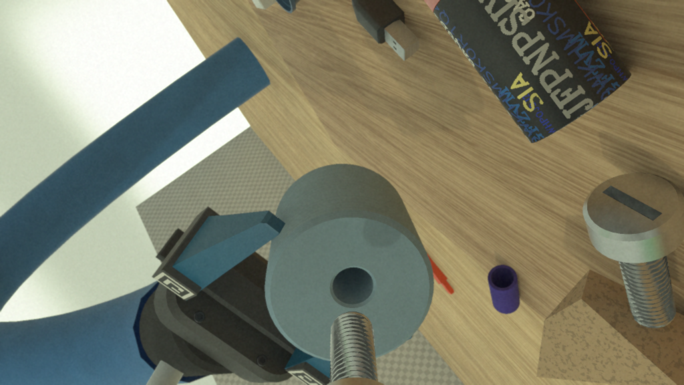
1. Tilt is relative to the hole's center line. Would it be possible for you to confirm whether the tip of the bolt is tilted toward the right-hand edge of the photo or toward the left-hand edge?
It is tilted toward the right-hand edge.
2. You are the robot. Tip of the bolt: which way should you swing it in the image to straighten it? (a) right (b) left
b
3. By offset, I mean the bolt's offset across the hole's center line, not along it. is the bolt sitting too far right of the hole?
no
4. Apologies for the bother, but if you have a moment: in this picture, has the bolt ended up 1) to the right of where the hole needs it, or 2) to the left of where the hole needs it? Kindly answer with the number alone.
2
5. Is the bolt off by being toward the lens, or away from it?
Away from the lens, 3.1 mm.
